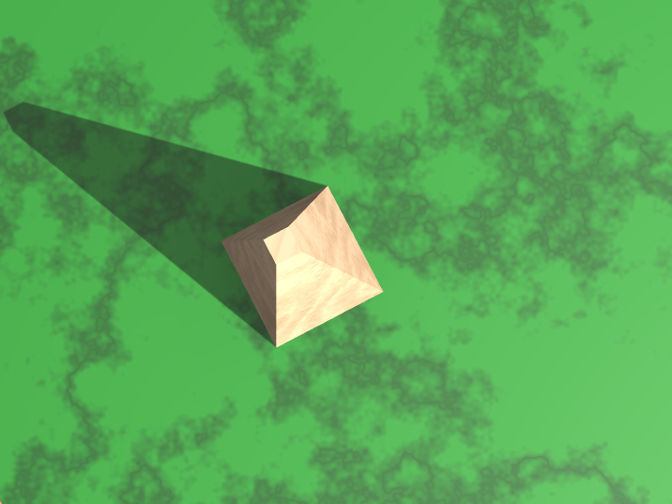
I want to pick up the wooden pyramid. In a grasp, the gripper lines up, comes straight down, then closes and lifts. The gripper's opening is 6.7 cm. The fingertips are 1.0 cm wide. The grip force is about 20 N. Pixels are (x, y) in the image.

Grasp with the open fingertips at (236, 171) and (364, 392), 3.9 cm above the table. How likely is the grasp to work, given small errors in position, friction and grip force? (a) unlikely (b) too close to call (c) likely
c
